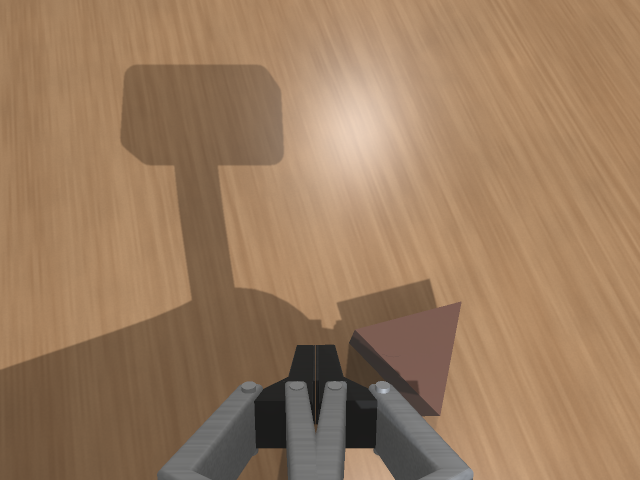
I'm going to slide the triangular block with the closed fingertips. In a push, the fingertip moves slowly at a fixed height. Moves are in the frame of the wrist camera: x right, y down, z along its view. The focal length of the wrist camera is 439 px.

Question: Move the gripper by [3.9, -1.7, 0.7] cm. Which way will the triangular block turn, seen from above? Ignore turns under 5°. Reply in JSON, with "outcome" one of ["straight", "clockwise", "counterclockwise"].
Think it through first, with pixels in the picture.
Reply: The push goes from [315, 364] to [410, 317].
In the picture, it goes mostly right.
The center of mass is at [410, 352].
The push's line passes above the center of mass.
Pushing right, above the center of mass, turns it clockwise.
Answer: {"outcome": "clockwise"}

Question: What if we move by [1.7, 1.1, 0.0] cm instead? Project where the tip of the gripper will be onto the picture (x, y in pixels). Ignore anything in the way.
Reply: [357, 393]

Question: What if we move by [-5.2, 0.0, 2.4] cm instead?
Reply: [200, 349]

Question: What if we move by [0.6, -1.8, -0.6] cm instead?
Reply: [331, 321]
